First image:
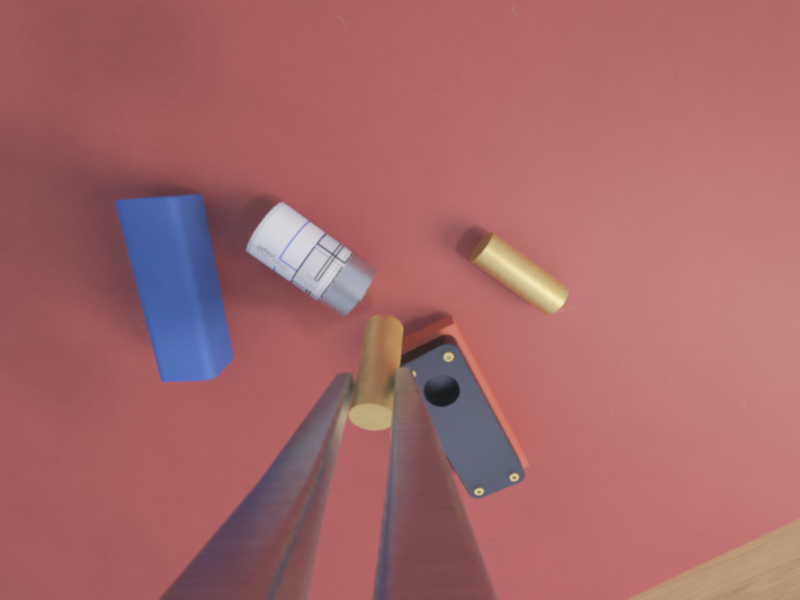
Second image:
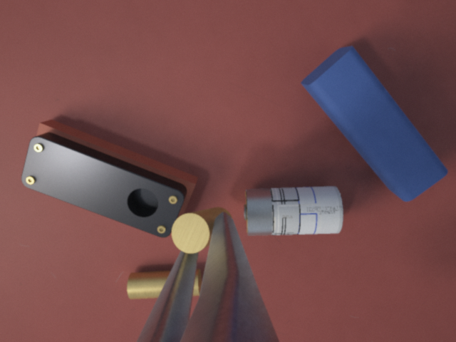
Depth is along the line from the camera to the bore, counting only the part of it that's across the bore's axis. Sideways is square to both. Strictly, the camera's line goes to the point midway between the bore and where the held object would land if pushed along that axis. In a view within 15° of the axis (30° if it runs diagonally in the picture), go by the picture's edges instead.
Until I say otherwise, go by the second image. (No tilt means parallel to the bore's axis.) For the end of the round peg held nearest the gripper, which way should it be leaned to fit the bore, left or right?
right

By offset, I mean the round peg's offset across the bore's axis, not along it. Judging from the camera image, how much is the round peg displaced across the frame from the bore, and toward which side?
40.3 mm toward the right

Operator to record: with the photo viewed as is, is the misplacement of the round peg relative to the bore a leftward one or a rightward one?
Rightward

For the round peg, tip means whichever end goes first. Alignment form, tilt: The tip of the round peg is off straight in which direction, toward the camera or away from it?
The tip is off straight by 14° away from the camera.
